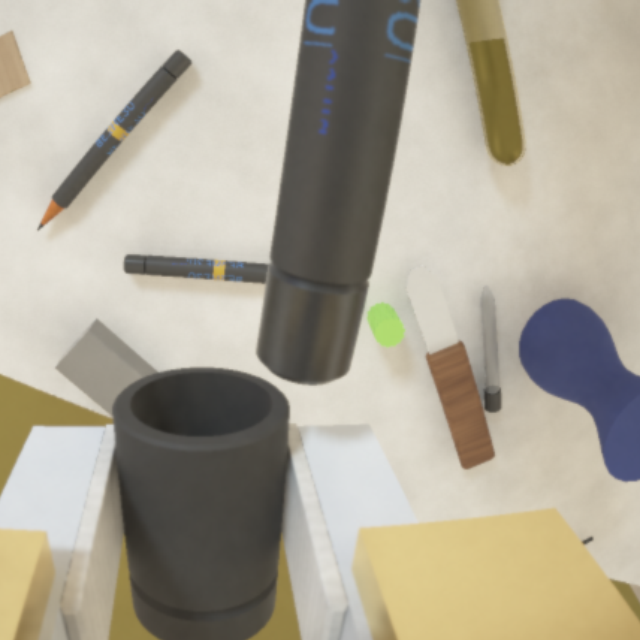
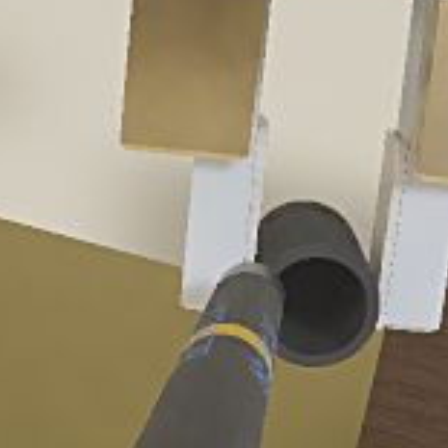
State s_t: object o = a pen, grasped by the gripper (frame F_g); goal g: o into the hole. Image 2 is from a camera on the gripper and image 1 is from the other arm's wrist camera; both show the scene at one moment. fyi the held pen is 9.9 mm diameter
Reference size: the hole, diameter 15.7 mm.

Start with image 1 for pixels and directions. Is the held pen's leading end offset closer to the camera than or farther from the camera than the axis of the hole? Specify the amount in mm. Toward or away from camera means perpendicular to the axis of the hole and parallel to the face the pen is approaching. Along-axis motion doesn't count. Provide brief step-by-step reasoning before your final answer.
Image 1: leading end at (301, 365), hole at (201, 401)
Image 2: leading end at (250, 294), hole at (316, 307)
Let g be the gap along the axis, d the offset away from image 1's camera, and s the offset to the right in image 1
s ≈ 10.6 mm
In image 1 it looks 3.6 mm out along the axis: 0.89 g + 0.45 d - 0.04 s = 3.6
In image 2 it looks -4.1 mm out along the axis: 0.32 g + 0.85 d - 0.42 s = -4.1
Solving: g = 5.3 mm, d = -1.6 mm
Final answer: closer, 1.6 mm
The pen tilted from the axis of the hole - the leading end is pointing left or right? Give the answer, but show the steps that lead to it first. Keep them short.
Leading end at (301, 365)
30 mm back along its center line: (353, 66)
If it were straight, that would be at (315, 63)
The difference has a component of 34.2 px right
At about 11.04 px/mm, that's 34.2 / 11.04 = 3.1 mm
Its tail end leans asin(3.1 / 30) = 6° that way, so its leading end points left
Final answer: left
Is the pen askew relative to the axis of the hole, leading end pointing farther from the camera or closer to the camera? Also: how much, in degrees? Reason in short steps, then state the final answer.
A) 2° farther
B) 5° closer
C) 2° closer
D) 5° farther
If it were straight, the pen would be seen about 67° from end-on
It's seen about 62° from end-on
Its tail end leans 67 - 62 = 5° closer to the camera, so its leading end points farther from the camera
Final answer: D
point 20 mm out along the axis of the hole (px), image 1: (200, 218)
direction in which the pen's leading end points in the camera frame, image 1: [-0.11, 0.88, 0.46]
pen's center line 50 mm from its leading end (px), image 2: (221, 383)
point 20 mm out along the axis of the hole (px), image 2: (328, 353)
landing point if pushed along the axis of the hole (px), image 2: (249, 284)
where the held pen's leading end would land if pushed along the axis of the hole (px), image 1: (298, 410)
